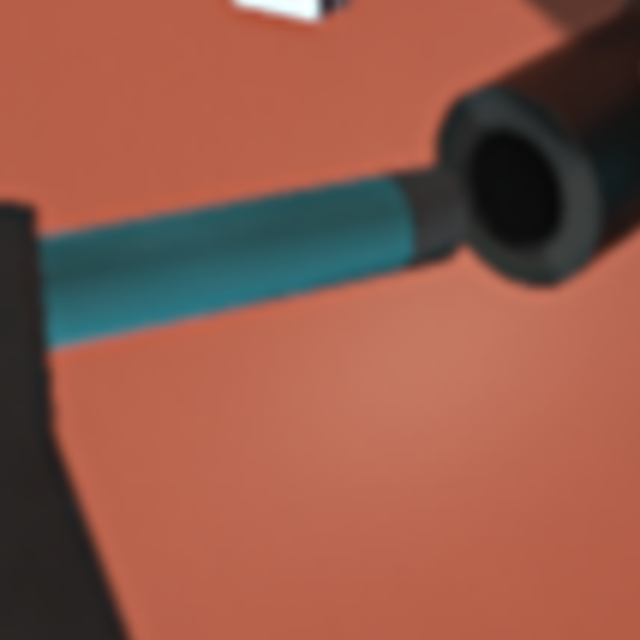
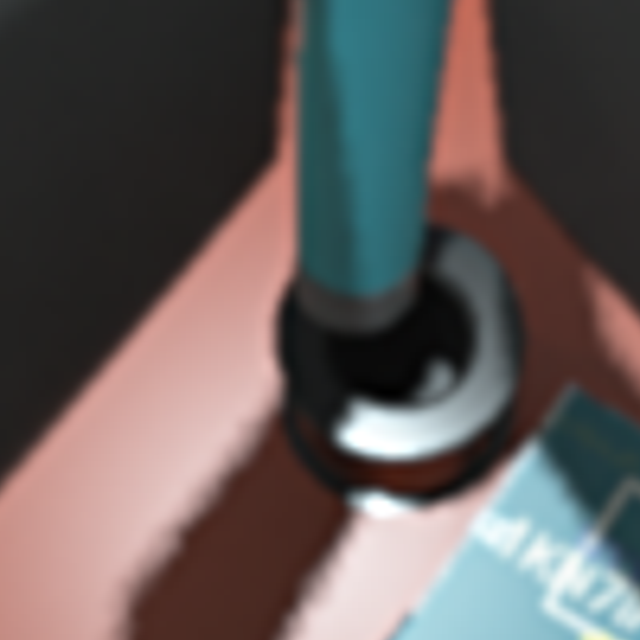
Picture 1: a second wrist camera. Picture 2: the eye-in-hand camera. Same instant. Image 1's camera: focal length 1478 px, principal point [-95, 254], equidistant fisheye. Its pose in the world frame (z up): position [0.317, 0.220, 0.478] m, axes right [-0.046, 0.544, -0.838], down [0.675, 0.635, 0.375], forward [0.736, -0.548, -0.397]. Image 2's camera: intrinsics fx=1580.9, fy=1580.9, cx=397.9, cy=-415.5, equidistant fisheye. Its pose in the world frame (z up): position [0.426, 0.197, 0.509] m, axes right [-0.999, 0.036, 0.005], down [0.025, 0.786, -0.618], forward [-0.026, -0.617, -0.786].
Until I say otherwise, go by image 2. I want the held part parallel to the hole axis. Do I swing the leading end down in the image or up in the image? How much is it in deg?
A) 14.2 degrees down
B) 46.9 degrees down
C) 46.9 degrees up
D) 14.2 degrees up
D

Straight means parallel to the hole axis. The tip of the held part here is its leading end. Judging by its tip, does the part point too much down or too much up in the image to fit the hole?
down

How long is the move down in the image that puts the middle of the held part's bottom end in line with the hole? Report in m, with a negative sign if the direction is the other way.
0.0039

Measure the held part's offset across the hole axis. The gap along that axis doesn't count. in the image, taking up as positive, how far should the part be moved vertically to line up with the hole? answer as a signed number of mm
-3.9 mm

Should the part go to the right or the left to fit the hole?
It should go to the right.

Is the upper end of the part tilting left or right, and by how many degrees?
Right, 3.1 degrees

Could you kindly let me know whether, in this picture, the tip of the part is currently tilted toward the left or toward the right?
The tip is tilted toward the left.

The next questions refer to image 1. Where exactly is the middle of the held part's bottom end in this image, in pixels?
[442, 212]

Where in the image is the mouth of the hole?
[511, 190]

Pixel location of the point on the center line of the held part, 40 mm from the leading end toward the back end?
[134, 274]

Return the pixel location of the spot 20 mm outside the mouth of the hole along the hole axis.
[397, 257]

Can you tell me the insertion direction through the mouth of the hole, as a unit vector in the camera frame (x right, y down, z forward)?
[0.84, -0.38, 0.40]

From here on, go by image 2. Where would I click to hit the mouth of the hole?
[399, 334]

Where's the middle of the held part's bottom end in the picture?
[353, 282]

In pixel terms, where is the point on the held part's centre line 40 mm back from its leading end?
[373, 36]

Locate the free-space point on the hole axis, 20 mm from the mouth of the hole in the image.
[400, 290]

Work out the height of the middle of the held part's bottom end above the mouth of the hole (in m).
0.0061 m

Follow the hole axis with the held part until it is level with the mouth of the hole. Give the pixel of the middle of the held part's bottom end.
[354, 295]

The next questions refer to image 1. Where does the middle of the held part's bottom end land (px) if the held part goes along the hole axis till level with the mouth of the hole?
[475, 193]

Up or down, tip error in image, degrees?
Down 14.2°
